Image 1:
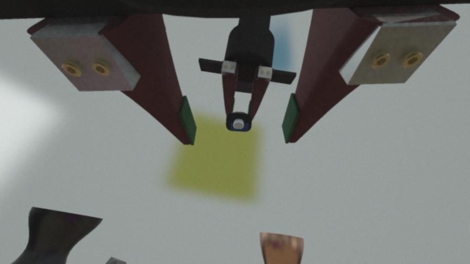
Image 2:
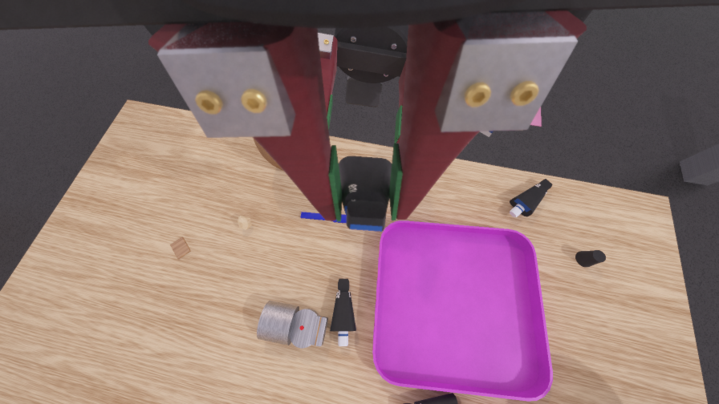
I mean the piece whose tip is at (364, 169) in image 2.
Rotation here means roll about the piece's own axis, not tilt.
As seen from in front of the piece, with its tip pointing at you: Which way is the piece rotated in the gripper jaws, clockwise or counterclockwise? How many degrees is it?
Counterclockwise, 6°

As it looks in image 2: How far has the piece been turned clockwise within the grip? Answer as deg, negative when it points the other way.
6
